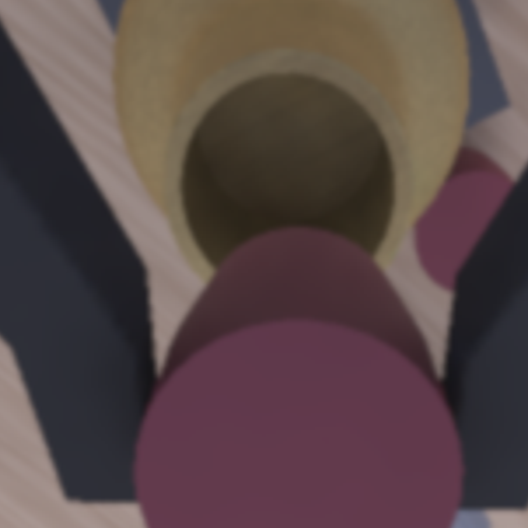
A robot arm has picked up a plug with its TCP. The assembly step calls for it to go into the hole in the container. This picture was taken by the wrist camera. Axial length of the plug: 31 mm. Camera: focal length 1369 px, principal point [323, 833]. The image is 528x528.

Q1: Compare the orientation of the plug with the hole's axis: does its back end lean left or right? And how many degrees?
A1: 0 deg

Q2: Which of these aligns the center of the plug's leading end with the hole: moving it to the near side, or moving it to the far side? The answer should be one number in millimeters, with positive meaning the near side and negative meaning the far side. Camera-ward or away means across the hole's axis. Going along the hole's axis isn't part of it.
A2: +2.6
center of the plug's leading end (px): [300, 334]
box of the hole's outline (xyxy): [181, 72, 395, 301]
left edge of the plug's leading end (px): [197, 331]
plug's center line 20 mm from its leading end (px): [299, 425]
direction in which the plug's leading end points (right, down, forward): [-0.01, -0.65, 0.76]
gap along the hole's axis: 35.9 mm
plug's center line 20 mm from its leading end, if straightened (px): [299, 425]
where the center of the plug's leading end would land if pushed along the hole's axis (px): [300, 217]
